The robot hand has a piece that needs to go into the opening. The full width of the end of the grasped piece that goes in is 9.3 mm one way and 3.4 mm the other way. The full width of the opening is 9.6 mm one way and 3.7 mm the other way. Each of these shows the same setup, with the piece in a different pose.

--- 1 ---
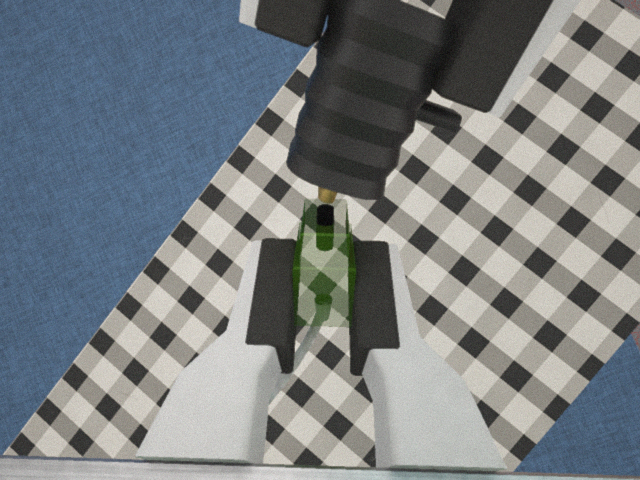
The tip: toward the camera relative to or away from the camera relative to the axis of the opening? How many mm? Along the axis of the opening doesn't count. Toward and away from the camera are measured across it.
0 mm
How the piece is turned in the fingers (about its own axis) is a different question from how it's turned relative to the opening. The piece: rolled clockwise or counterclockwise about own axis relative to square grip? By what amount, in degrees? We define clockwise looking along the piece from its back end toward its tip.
Counterclockwise, 4 degrees
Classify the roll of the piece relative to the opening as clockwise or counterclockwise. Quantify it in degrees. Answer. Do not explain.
Counterclockwise, 1 degree
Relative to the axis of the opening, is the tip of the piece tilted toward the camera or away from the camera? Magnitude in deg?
0 degrees
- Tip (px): (325, 192)
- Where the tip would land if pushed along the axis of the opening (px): (325, 214)

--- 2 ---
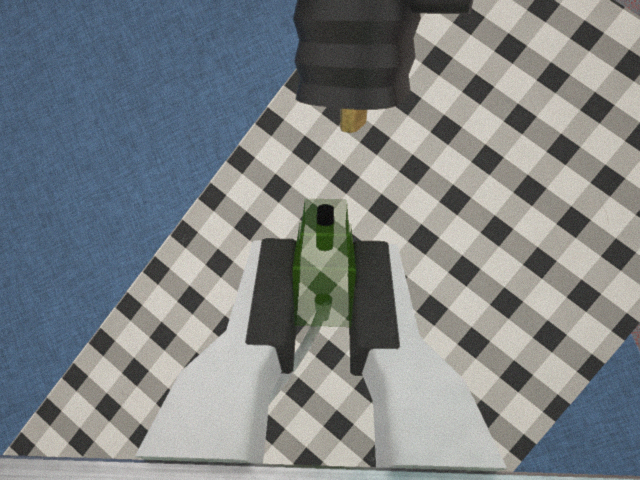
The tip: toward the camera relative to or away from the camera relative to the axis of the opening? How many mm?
Away, 6 mm
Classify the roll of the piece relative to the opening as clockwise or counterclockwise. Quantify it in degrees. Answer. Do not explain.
Clockwise, 22 degrees
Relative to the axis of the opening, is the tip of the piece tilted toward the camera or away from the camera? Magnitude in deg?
0 degrees
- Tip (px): (353, 126)
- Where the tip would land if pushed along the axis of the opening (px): (348, 201)

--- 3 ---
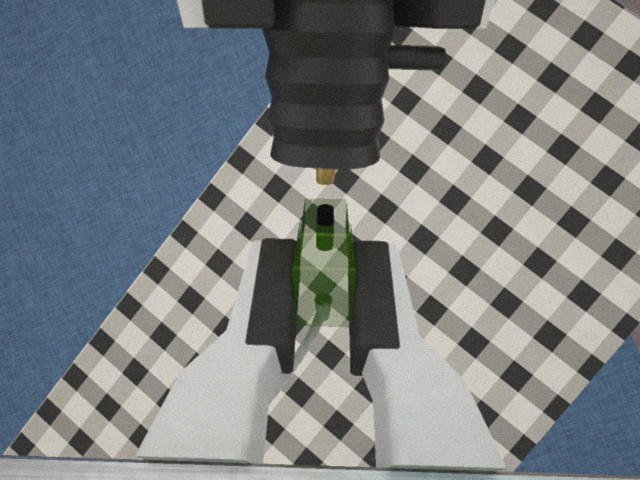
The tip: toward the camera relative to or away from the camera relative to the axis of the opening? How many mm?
Toward, 2 mm
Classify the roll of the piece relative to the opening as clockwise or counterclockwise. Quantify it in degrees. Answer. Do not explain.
Clockwise, 3 degrees
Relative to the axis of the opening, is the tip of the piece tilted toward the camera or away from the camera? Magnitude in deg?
0 degrees
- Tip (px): (325, 175)
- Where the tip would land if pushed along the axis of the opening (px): (324, 218)

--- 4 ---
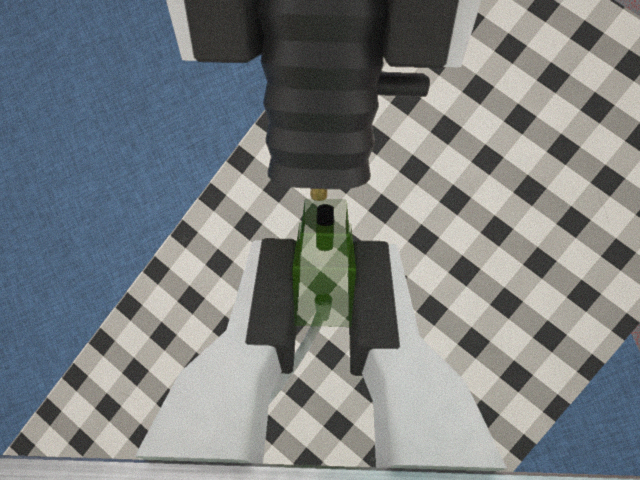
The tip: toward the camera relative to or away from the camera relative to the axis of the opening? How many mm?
0 mm
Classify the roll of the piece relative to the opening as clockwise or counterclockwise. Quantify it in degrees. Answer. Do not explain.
0 degrees
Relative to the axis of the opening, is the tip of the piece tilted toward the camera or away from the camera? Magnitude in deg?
Away, 1 degree
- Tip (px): (319, 190)
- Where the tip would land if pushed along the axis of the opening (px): (318, 213)

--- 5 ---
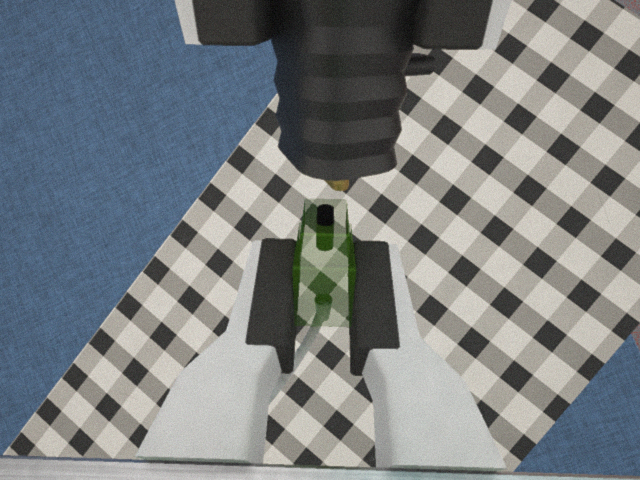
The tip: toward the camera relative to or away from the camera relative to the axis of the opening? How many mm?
Away, 1 mm
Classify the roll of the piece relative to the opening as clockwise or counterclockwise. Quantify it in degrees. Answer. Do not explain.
Counterclockwise, 24 degrees
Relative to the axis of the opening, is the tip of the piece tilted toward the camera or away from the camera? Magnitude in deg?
Away, 2 degrees
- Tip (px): (333, 181)
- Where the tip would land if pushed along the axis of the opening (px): (332, 213)

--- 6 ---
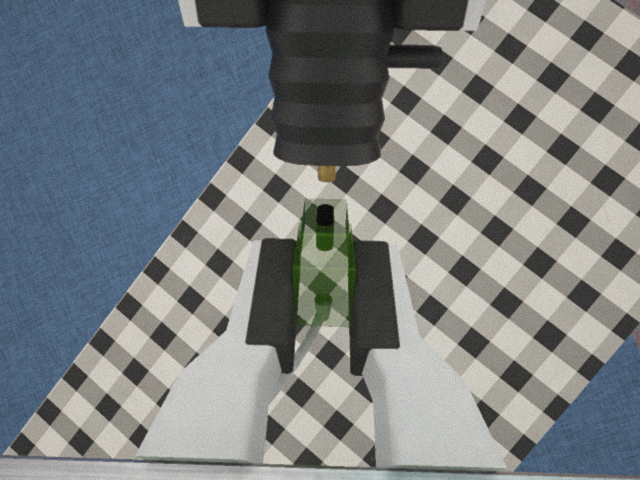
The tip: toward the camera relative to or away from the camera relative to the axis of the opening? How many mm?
0 mm
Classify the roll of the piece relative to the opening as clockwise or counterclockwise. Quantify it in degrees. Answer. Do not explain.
0 degrees
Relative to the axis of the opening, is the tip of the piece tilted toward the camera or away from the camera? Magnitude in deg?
0 degrees
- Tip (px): (326, 173)
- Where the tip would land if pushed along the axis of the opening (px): (325, 214)
